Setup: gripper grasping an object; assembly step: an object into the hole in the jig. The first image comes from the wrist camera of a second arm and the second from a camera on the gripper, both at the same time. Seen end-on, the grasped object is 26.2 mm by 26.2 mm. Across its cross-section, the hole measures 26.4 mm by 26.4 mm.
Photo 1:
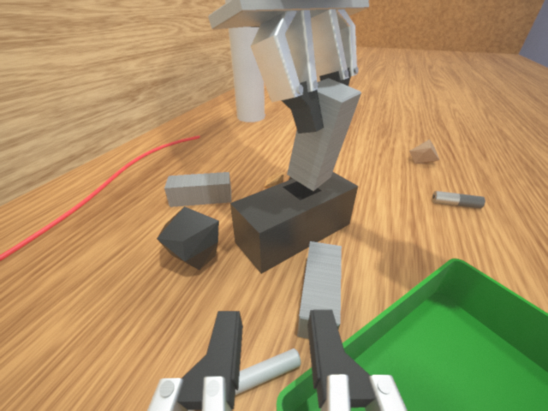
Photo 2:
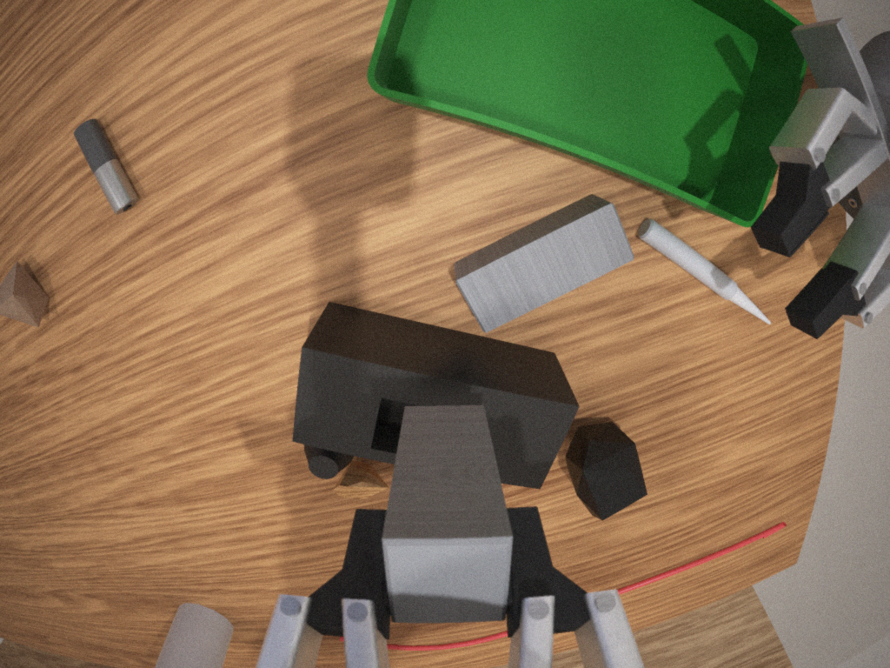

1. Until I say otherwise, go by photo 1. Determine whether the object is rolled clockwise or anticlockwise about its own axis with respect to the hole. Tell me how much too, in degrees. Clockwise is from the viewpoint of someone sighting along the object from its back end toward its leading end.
15° anticlockwise

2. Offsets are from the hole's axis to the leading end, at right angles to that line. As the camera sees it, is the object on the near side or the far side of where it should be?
the near side

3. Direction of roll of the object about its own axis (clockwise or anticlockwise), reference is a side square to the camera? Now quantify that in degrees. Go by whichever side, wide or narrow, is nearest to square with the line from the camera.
25° clockwise

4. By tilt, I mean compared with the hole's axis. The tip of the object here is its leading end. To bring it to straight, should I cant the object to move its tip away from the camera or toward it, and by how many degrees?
Tip toward the camera, 6°

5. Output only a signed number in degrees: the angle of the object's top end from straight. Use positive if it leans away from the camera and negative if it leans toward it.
-6

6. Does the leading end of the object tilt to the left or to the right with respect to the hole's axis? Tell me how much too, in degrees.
9° left

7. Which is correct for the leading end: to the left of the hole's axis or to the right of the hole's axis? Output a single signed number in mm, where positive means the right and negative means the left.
+5.1
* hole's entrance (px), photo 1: [301, 188]
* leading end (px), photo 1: [308, 176]
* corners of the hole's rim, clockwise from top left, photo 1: [282, 187], [303, 178], [322, 190], [300, 200]
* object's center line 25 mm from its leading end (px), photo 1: [316, 150]
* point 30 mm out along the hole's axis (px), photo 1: [304, 160]
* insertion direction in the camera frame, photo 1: [0.00, 0.80, 0.61]
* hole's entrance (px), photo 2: [407, 430]
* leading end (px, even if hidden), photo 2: [444, 439]
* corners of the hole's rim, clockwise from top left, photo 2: [381, 397], [446, 411], [431, 460], [370, 448]
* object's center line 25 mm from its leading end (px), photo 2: [445, 477]
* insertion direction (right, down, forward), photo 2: [-0.01, -0.42, 0.91]
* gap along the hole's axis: 26.3 mm
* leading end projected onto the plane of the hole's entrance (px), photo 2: [444, 398]
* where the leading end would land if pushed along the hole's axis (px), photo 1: [306, 202]
